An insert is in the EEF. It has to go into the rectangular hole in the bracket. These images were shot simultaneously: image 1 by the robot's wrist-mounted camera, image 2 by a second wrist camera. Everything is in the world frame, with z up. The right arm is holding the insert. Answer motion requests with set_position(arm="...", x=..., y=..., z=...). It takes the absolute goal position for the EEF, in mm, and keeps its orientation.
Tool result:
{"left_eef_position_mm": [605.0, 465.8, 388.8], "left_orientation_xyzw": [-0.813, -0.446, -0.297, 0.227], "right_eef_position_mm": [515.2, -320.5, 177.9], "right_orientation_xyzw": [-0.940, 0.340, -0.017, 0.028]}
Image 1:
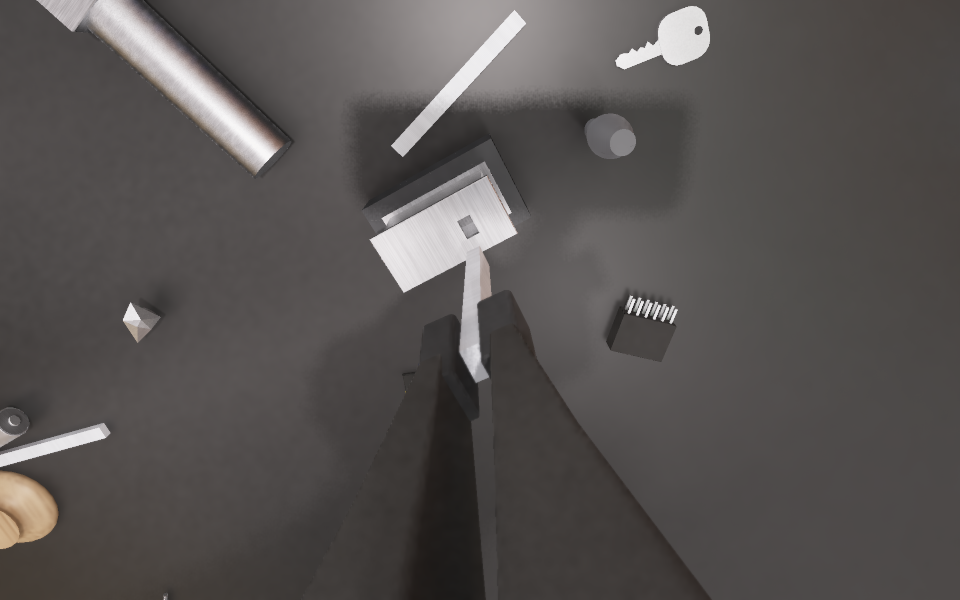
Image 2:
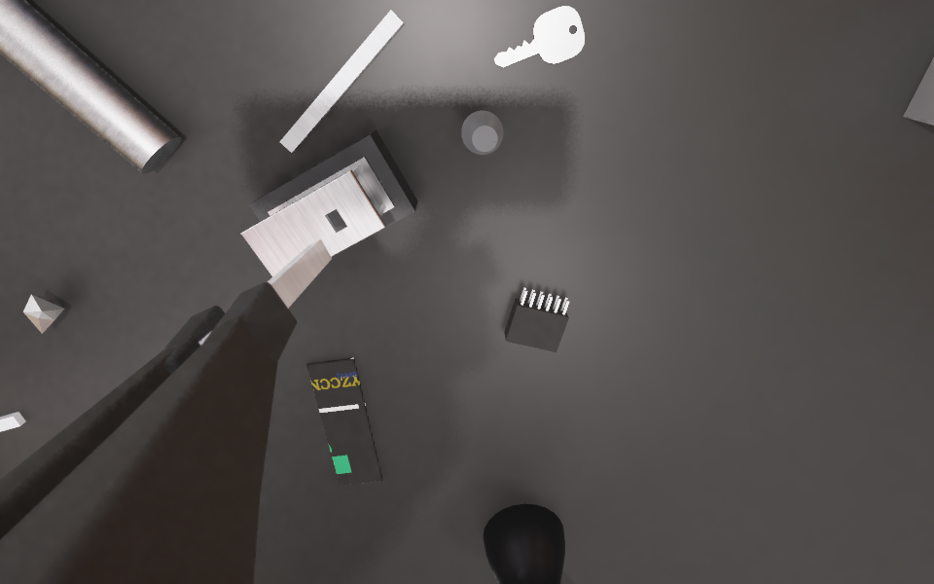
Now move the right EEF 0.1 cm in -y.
set_position(arm="right", x=515.2, y=-321.5, z=177.9)
